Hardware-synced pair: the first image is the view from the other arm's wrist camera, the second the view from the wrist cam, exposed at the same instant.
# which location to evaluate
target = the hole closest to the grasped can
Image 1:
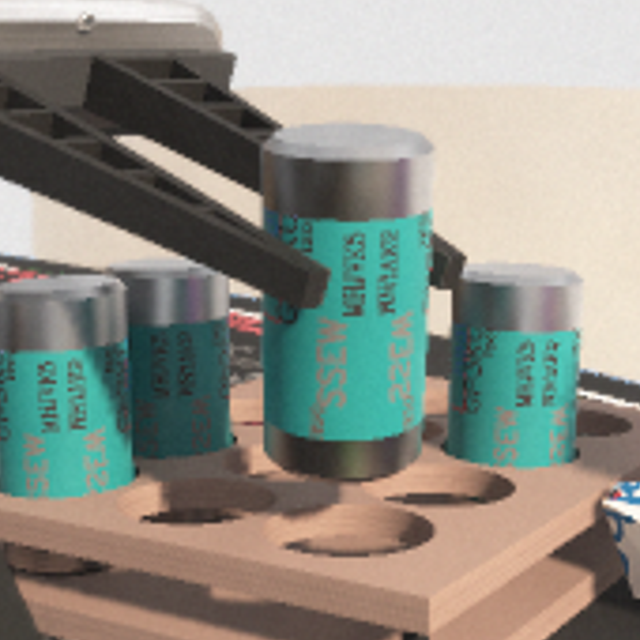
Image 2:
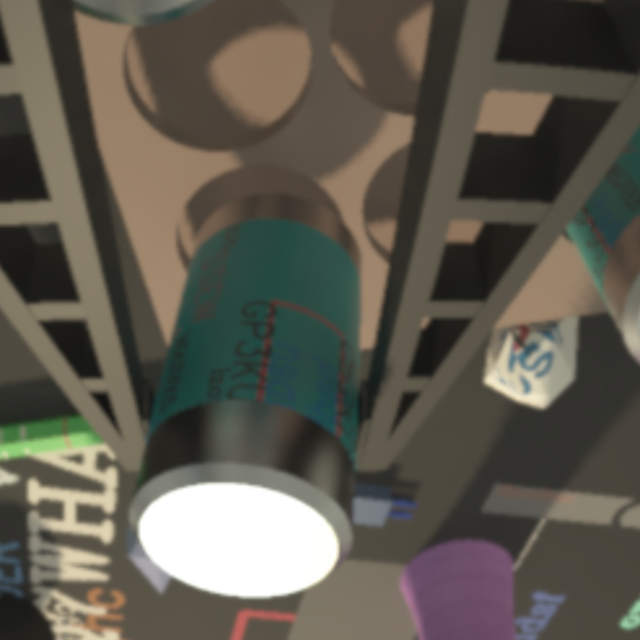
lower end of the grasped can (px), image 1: x=342, y=455
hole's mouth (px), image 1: x=348, y=528
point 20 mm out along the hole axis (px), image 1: x=349, y=431
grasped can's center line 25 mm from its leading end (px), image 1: x=344, y=337
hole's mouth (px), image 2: x=261, y=240
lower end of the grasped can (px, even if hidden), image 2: x=278, y=256
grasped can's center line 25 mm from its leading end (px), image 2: x=265, y=347
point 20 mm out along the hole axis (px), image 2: x=262, y=295
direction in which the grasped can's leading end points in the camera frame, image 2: [0.11, -0.76, 0.64]
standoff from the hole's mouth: 13.8 mm
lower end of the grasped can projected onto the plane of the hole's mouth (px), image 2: x=276, y=221
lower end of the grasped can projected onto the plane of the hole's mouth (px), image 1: x=342, y=520
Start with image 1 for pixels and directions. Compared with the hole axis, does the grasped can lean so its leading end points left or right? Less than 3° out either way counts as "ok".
ok
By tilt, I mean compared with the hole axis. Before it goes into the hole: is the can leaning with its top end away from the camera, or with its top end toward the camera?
toward
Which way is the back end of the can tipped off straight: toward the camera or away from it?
The back end is tipped toward the camera.
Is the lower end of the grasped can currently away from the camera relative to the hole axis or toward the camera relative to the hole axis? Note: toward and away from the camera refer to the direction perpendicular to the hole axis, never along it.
away
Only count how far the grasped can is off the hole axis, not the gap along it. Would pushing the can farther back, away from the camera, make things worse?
Yes
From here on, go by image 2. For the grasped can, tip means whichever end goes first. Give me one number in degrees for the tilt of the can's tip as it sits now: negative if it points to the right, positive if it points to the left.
-6°
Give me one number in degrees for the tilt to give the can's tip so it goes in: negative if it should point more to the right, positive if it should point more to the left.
+6°
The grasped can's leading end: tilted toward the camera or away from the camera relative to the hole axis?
toward
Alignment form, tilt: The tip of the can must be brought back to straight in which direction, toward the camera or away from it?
The tip must be brought back 6° away from the camera.
